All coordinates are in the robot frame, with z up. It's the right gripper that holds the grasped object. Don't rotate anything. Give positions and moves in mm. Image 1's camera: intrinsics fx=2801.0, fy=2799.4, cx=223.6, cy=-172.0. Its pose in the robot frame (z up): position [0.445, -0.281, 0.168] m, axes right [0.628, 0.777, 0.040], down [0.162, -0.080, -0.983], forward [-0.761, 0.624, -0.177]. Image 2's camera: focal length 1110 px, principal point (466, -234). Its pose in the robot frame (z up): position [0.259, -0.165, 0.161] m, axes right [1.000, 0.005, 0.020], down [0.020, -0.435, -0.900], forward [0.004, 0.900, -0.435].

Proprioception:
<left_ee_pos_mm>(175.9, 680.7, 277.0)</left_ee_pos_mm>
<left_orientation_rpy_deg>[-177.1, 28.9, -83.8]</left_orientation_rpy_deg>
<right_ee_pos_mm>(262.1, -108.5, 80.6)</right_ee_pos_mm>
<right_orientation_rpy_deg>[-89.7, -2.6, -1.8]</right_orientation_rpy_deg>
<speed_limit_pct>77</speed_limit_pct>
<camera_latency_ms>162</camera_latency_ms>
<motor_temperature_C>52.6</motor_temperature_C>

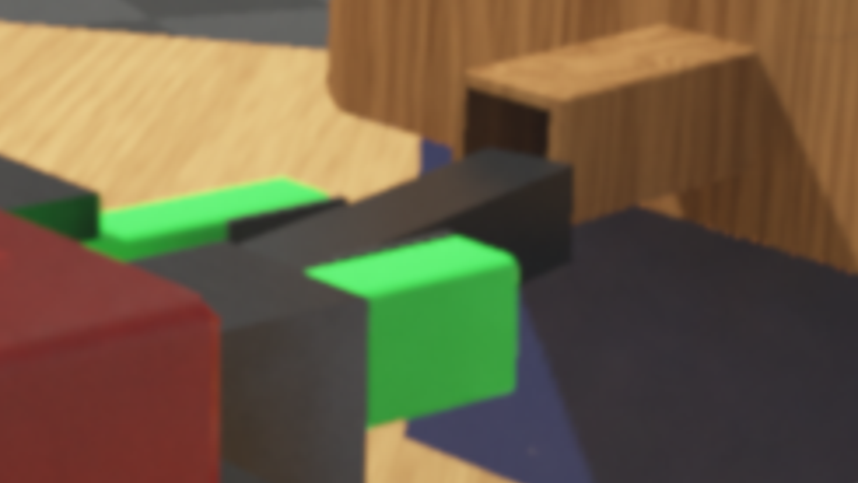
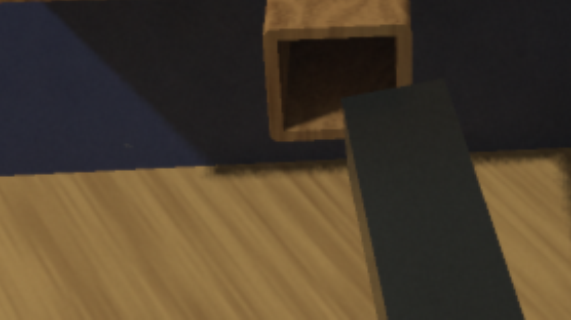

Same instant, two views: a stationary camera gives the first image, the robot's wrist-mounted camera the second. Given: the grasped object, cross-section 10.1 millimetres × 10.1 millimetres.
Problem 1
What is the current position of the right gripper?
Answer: (262.1, -108.5, 80.6)

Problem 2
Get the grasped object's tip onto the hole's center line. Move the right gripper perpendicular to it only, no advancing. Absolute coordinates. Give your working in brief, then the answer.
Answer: Now at (262.1, -108.5, 80.6)
Move by (-5.4, -0.5, 3.9)
x: 262.1 - 5.4 = 256.7
y: -108.5 - 0.5 = -109.0
z: 80.6 + 3.9 = 84.5
Answer: (256.7, -109.0, 84.5)
